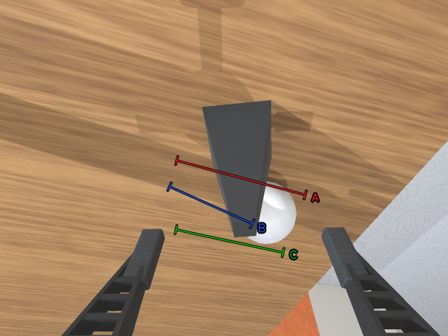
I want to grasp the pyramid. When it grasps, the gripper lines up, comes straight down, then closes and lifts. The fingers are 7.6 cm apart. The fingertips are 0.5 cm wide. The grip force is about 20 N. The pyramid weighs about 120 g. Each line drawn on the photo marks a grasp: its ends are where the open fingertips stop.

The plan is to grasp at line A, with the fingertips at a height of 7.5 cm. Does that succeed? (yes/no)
no
